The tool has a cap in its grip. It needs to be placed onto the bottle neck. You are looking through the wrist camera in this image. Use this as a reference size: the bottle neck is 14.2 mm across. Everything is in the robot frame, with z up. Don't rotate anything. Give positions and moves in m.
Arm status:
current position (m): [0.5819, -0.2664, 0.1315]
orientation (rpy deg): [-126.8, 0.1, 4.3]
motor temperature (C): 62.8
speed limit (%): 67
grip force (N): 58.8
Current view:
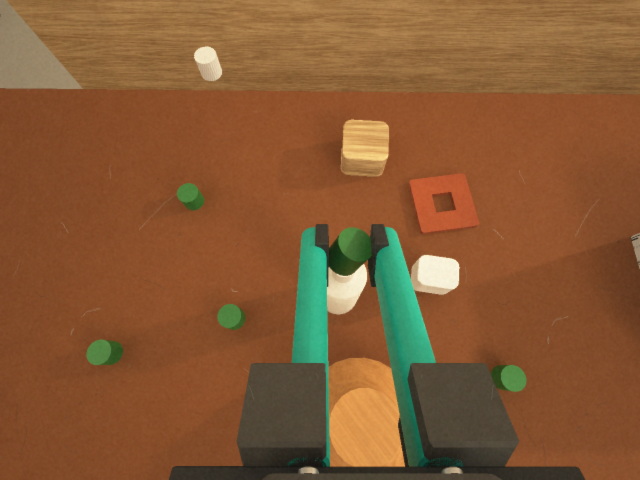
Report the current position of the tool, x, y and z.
[0.5819, -0.2664, 0.1315]
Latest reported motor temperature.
62.8 C
